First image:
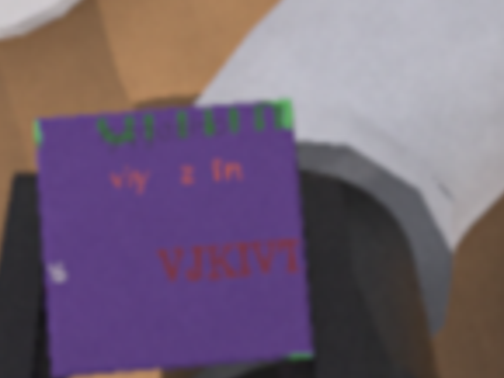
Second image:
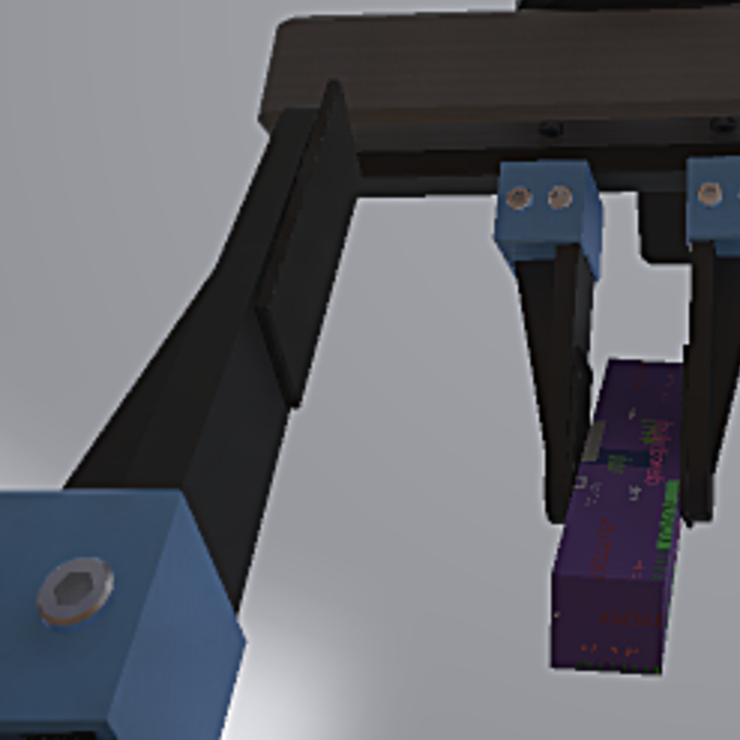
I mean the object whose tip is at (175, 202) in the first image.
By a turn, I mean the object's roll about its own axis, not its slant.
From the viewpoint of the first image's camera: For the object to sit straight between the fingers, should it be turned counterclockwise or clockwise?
clockwise

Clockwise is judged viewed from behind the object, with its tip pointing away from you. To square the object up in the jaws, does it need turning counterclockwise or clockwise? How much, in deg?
clockwise, 5°

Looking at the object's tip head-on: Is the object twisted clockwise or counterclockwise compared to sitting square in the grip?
clockwise

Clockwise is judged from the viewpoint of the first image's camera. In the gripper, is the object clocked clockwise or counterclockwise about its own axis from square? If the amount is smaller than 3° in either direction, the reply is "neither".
counterclockwise
